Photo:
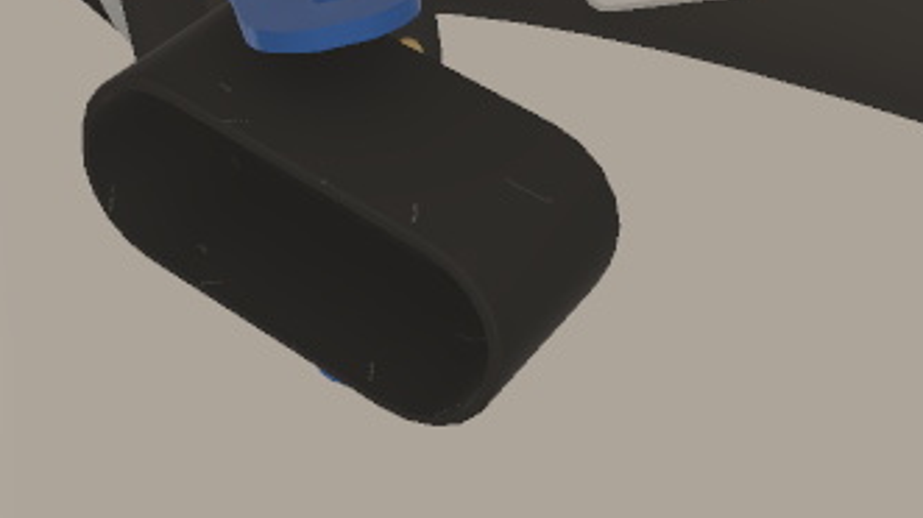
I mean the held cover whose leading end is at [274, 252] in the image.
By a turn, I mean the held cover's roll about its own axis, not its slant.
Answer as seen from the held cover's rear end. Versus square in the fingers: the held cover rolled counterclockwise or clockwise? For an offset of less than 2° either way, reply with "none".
counterclockwise

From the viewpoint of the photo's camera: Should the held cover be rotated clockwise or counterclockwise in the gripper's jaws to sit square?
counterclockwise

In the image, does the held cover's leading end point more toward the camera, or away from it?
toward
